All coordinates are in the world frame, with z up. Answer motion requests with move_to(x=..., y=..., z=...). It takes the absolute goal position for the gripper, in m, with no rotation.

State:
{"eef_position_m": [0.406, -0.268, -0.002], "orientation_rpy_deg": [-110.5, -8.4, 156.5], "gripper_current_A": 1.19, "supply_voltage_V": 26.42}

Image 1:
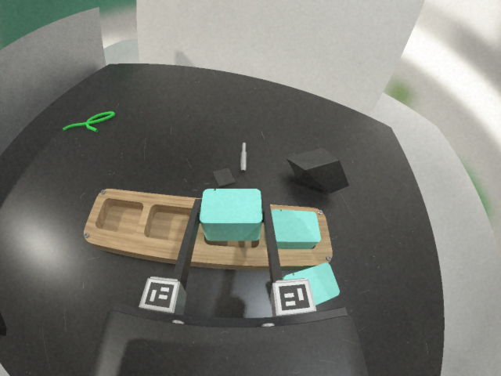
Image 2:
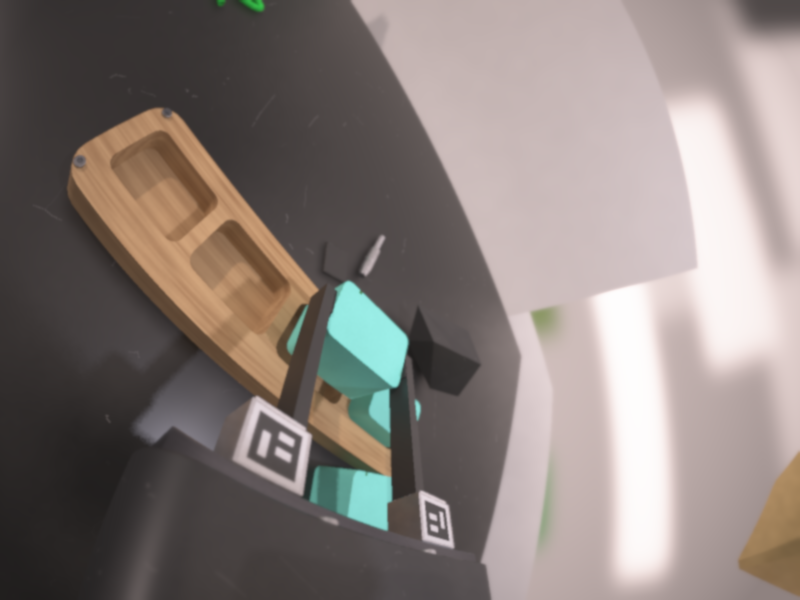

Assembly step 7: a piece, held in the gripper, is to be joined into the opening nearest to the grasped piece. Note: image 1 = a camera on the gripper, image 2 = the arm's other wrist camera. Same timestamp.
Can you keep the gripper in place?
move_to(x=0.406, y=-0.268, z=-0.002)
